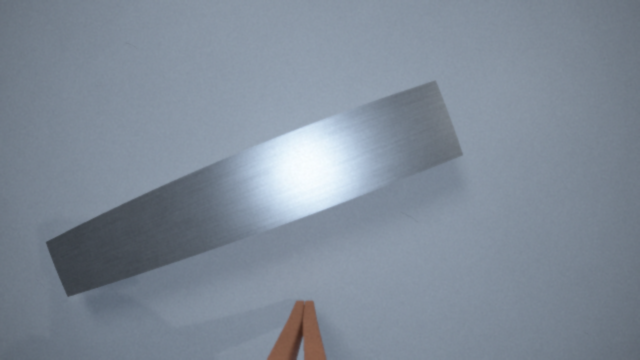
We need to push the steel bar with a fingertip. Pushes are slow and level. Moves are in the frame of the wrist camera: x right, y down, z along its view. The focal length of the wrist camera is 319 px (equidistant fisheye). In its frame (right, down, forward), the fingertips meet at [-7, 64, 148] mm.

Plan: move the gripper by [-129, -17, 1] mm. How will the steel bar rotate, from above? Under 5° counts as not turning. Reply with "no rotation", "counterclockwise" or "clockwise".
clockwise

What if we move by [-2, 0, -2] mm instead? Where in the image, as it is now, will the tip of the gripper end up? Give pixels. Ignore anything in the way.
[300, 312]

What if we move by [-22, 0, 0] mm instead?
[261, 309]

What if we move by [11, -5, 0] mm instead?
[327, 301]
